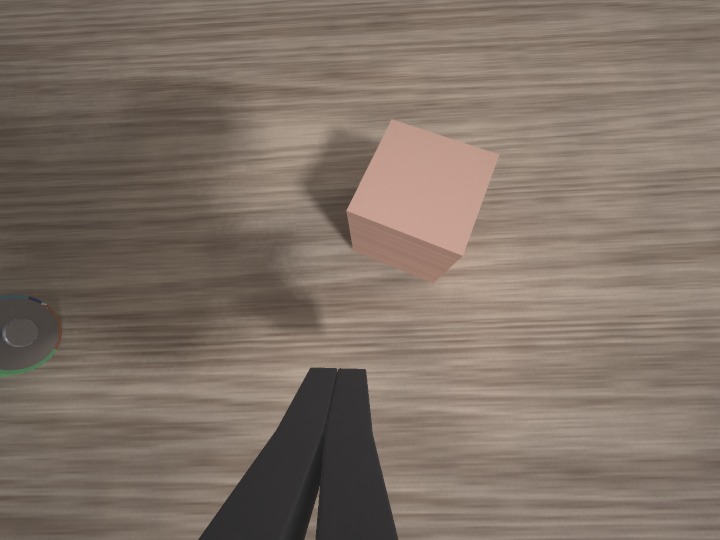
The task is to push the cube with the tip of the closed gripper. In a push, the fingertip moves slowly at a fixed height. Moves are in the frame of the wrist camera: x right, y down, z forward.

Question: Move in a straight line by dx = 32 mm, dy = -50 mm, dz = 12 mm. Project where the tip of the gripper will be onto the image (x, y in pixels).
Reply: (426, 238)

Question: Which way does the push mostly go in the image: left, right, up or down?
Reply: up

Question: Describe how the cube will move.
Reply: It slides, and turns counterclockwise by about 20° (seen from above).

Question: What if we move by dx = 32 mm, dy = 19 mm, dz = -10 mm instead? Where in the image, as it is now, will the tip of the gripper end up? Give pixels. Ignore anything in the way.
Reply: (444, 462)

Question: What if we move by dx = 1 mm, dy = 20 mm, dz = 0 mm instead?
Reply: (340, 443)
